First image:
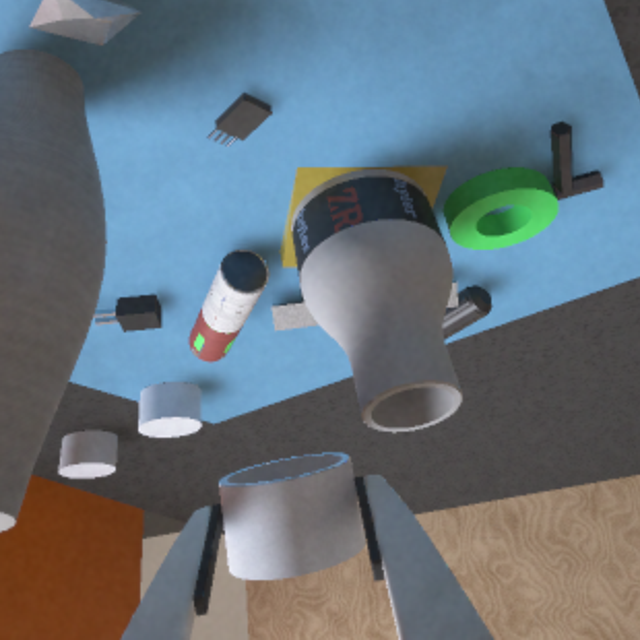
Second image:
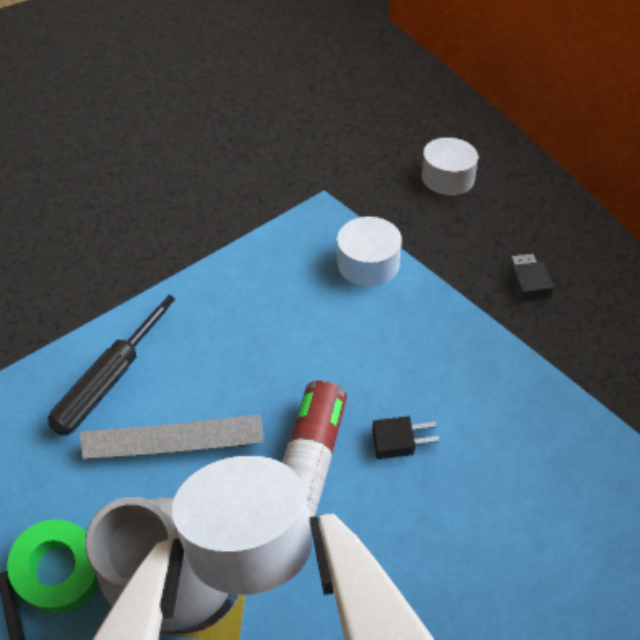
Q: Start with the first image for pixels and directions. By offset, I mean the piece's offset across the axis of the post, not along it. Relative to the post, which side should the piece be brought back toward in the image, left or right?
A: Right

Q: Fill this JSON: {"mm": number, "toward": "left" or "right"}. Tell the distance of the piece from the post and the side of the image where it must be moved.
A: {"mm": 40.0, "toward": "right"}

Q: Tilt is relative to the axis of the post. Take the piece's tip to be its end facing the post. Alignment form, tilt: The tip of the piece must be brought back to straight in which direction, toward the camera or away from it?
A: The tip must be brought back 29° away from the camera.

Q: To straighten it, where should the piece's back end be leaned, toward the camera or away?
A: It should be leaned toward the camera.

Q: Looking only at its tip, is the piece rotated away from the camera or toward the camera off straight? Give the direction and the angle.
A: Toward the camera, 29°

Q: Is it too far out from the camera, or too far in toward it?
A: Too far in toward the camera, 9.9 mm.

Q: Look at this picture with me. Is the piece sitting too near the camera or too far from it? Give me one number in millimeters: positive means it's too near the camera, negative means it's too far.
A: +9.9 mm

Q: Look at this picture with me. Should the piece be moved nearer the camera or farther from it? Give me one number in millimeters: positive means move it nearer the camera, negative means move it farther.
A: -9.9 mm
